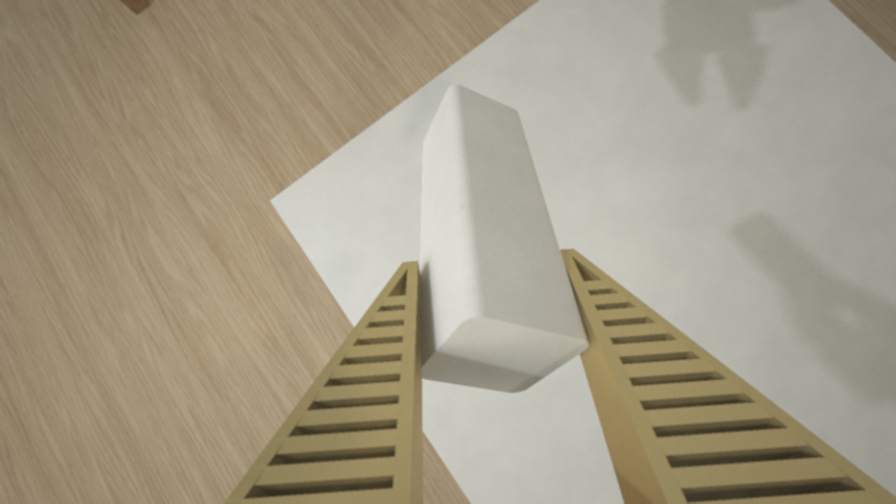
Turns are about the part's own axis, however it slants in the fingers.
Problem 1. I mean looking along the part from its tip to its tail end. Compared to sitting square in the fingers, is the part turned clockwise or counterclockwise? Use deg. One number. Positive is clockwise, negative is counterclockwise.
-28
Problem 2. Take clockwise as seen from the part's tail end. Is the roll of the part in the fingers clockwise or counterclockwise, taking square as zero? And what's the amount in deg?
28 degrees clockwise
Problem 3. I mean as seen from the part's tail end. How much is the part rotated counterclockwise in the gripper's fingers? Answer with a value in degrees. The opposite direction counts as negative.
-28
